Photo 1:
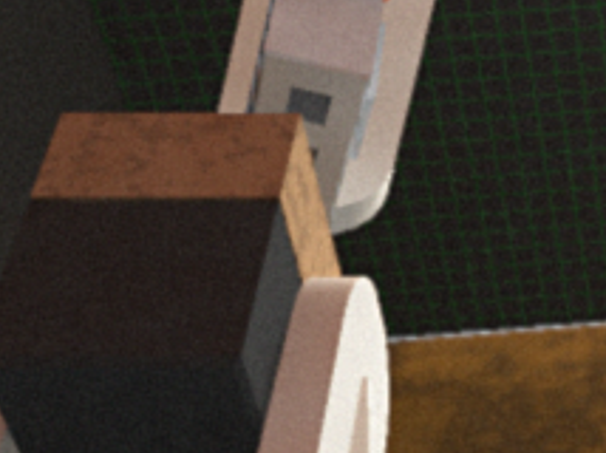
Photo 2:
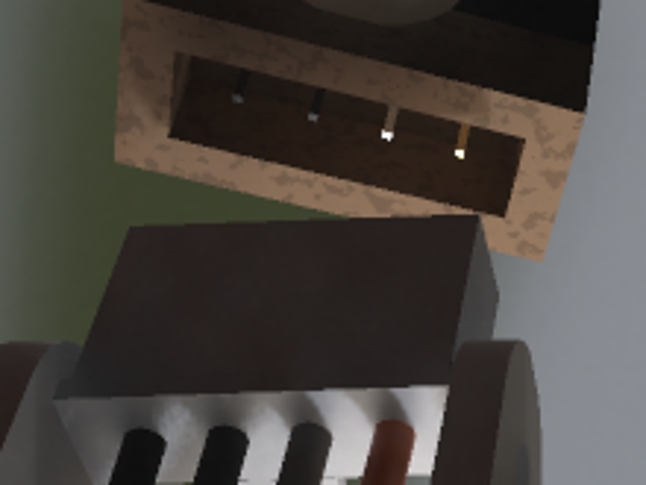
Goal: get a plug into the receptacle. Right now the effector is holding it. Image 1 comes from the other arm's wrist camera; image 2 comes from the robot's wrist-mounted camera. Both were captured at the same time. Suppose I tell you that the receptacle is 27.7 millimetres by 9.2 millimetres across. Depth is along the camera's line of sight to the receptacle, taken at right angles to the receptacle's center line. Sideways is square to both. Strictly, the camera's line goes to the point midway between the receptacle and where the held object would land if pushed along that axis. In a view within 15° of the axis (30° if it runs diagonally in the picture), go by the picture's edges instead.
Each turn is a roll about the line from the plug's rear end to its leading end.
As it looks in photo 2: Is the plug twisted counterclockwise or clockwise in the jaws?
Counterclockwise

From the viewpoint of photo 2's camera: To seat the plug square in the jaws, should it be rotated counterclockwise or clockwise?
Clockwise
